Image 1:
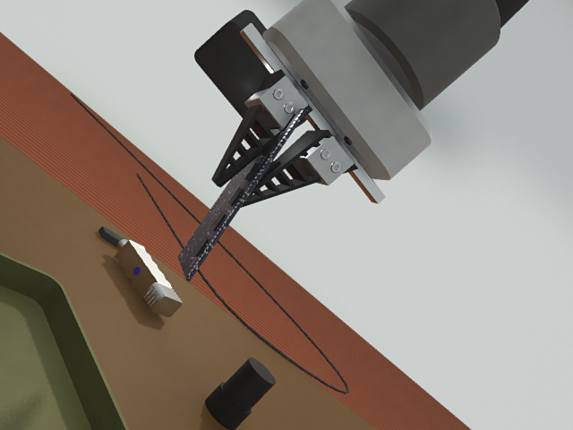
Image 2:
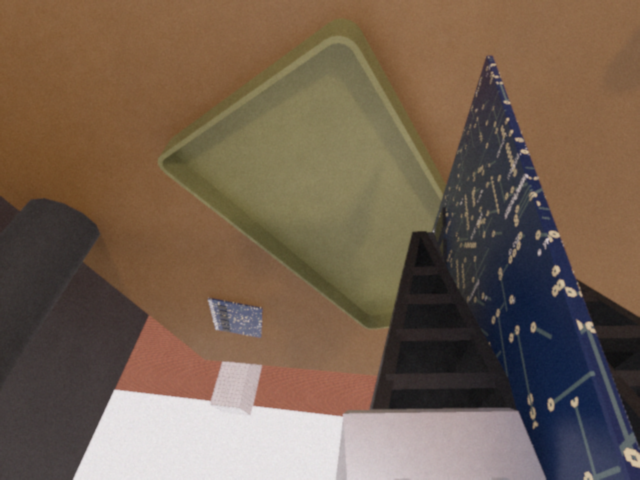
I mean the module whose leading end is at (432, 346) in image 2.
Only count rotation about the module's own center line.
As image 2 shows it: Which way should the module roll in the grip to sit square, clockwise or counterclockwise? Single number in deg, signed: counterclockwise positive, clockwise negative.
15
